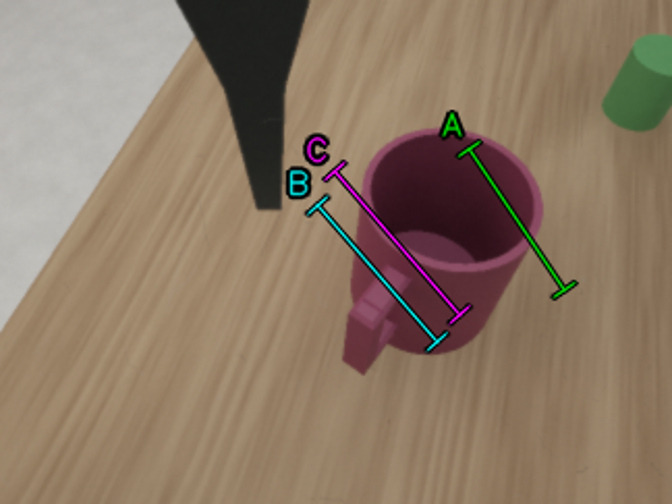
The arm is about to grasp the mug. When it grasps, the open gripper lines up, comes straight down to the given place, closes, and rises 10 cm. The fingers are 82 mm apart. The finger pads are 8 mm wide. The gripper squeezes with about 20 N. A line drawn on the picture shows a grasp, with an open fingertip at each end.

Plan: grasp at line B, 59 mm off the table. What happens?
It's held firmly, and lifts cleanly.
